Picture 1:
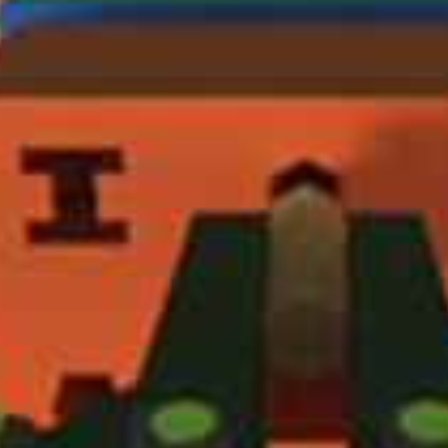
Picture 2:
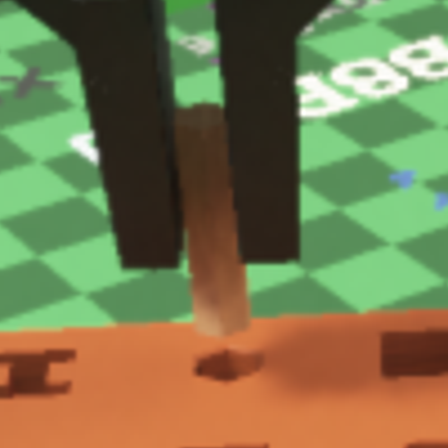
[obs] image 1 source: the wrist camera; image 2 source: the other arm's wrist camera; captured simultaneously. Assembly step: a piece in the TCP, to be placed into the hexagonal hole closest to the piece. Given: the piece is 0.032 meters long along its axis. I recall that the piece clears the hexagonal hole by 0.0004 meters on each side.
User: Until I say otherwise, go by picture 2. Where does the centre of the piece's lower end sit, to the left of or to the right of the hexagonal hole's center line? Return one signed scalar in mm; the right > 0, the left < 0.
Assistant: 0.0

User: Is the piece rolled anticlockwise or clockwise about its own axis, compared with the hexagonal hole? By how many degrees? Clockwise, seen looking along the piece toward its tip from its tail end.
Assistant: 0.0 deg
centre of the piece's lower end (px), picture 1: (306, 220)
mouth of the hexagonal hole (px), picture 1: (306, 197)
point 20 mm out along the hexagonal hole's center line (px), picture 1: (306, 261)
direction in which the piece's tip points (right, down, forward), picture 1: [0.00, -0.35, 0.94]
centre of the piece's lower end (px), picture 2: (223, 322)
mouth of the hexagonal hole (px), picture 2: (227, 363)
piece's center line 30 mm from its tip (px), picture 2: (204, 126)
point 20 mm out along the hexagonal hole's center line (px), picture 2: (214, 238)
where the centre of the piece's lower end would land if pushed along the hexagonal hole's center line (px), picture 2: (227, 364)
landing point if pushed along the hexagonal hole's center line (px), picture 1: (306, 200)
